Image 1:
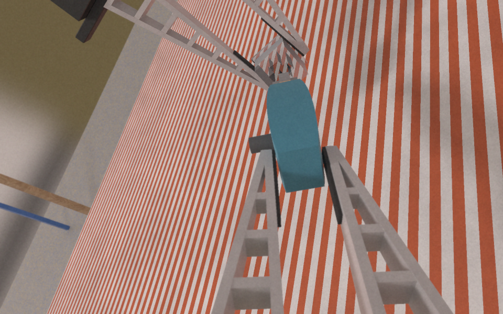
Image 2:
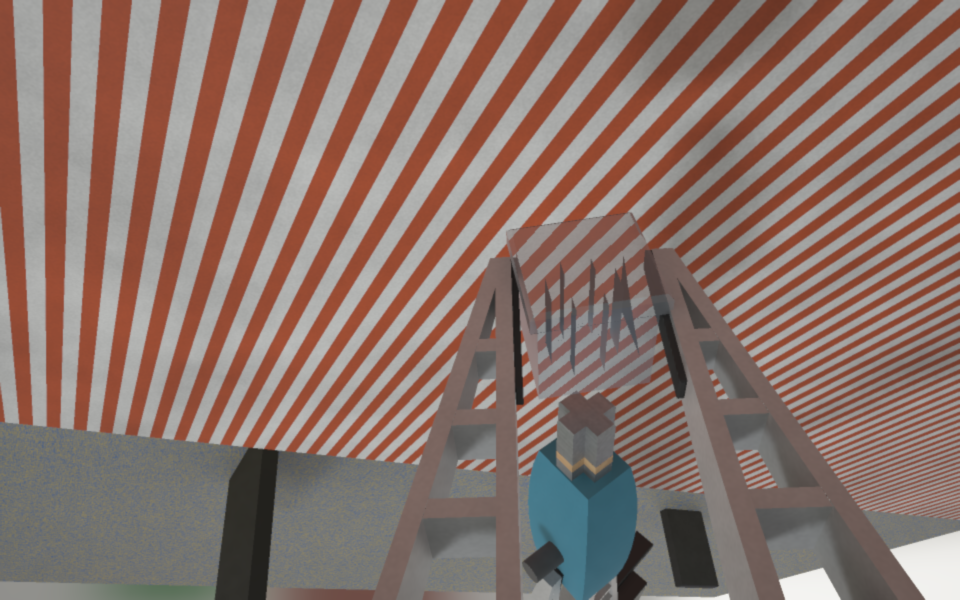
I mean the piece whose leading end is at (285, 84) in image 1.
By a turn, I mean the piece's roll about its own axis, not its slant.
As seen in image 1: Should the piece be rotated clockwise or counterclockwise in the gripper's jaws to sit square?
Clockwise
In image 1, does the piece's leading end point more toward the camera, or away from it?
Away
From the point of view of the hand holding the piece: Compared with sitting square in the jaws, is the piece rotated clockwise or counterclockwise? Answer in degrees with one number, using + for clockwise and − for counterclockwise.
-8
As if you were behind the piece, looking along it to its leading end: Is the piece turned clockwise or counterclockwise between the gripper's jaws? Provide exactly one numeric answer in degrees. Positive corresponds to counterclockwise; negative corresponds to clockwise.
8
